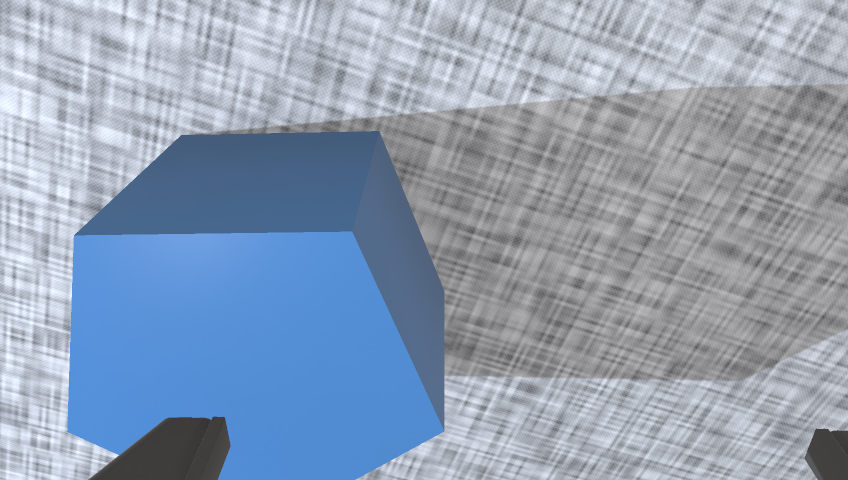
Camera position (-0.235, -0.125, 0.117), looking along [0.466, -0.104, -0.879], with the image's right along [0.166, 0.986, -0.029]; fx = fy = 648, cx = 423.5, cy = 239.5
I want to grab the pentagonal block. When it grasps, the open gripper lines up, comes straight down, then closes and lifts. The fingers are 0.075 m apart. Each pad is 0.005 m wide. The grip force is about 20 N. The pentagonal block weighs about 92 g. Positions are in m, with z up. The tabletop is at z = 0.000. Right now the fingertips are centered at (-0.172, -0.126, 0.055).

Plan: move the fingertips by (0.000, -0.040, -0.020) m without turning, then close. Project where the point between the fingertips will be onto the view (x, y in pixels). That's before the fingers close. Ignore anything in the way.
(256, 368)

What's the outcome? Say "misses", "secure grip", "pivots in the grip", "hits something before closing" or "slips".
secure grip
